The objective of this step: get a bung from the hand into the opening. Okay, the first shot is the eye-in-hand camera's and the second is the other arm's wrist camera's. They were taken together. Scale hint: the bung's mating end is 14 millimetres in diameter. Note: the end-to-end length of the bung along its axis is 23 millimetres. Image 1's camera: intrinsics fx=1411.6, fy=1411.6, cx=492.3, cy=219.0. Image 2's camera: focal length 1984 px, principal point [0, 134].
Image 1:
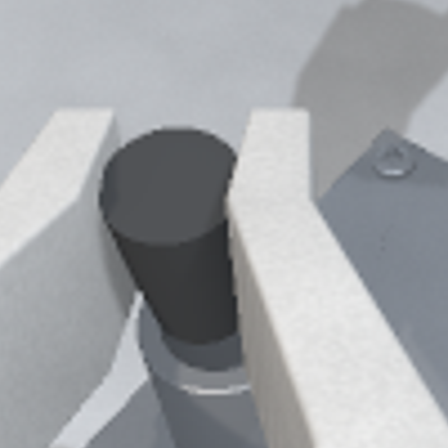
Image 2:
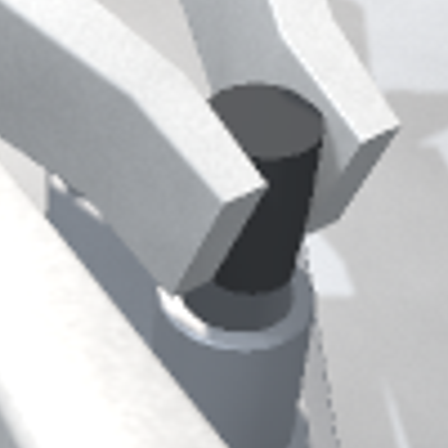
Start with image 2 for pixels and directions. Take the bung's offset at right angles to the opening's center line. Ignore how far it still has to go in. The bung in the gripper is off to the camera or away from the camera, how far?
Away from the camera, 1.1 mm.
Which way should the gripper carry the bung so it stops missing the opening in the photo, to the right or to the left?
It should carry it to the left.
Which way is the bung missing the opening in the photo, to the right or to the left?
It's missing it to the right.
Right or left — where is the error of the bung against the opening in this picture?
Right
